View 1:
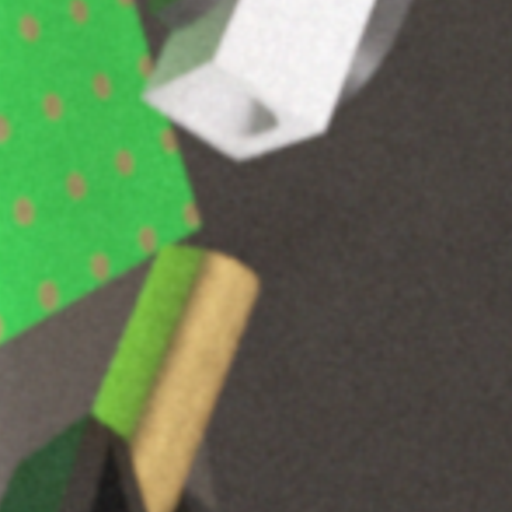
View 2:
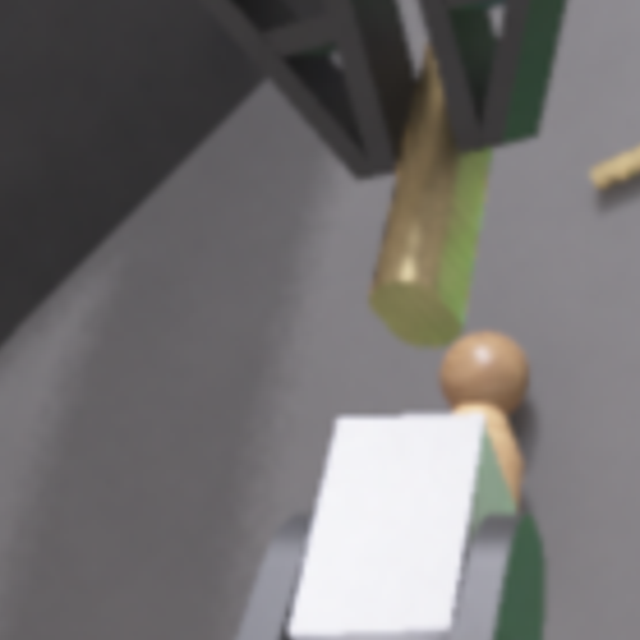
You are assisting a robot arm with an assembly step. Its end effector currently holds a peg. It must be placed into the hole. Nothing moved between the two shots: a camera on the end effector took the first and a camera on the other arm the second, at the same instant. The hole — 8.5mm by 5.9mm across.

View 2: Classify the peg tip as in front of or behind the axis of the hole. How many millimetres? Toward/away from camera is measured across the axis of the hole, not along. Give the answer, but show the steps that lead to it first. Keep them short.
View 2: tip at [416, 315], hole at [431, 466]
View 1: tip at [209, 266], hole at [227, 112]
Let g be the gap along the axis, d the offset away from view 2's camera, and s the offset to the right in view 2
s ≈ -2.8 mm
In view 2 it looks 9.8 mm out along the axis: 0.86 g - 0.51 d - 0.01 s = 9.8
In view 1 it looks 9.9 mm out along the axis: 0.91 g + 0.42 d - 0.02 s = 9.9
Solving: g = 11.1 mm, d = -0.5 mm
=> in front, 0.5 mm

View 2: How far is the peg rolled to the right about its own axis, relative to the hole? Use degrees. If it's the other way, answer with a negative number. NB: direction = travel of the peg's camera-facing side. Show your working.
Across its tip, its midline runs from [384, 324] to [448, 306]
Matched to the hole, that would run from [379, 317] to [452, 313]
So it's rolled about 19° to the left
=> -19
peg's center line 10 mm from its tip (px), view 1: [152, 406]
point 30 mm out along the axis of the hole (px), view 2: [493, 127]
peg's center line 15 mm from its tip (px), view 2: [446, 159]
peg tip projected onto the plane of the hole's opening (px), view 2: [387, 456]
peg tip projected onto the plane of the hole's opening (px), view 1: [265, 128]
